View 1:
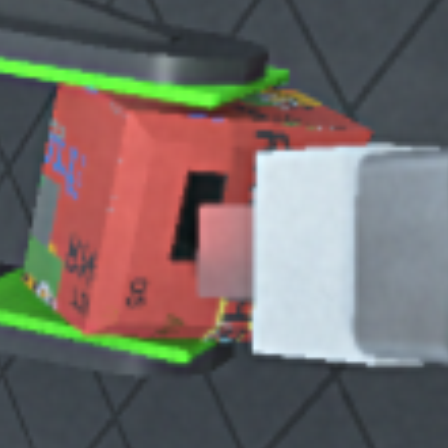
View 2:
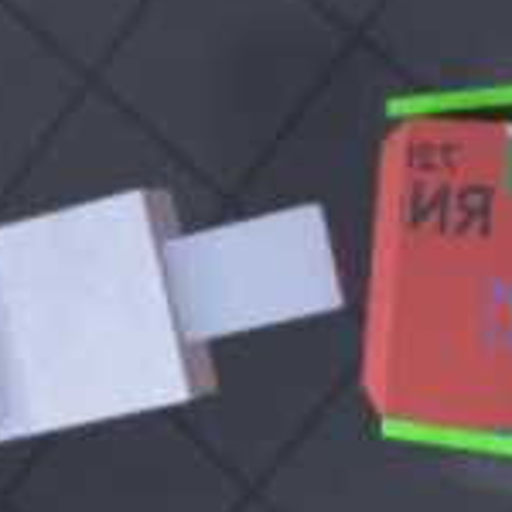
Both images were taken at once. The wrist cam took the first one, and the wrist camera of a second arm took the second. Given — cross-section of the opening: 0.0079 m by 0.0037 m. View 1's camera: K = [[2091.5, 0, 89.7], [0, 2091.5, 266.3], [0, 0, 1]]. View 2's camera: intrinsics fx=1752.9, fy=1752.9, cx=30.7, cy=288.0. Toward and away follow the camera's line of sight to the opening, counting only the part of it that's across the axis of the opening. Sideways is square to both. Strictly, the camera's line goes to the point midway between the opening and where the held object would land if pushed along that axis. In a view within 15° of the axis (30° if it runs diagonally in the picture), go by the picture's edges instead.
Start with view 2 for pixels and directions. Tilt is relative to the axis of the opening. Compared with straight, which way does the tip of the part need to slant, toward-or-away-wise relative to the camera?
Away from the camera
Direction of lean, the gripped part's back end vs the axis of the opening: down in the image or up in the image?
down
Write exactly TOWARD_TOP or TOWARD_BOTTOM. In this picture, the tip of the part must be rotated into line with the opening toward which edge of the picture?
TOWARD_BOTTOM
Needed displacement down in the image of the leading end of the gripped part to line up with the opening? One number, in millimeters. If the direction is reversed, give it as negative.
+1.9
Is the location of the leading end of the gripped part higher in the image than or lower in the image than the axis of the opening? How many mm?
higher, 1.9 mm
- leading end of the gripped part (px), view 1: (215, 251)
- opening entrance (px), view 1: (198, 217)
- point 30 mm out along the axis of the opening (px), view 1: (382, 344)
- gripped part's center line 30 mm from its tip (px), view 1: (424, 255)
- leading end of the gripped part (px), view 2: (336, 253)
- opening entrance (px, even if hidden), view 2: (386, 284)
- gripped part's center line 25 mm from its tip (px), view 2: (27, 329)
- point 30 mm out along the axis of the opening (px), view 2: (1, 247)
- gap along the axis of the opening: 3.8 mm
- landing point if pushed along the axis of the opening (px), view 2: (388, 258)
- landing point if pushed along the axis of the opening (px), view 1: (195, 237)
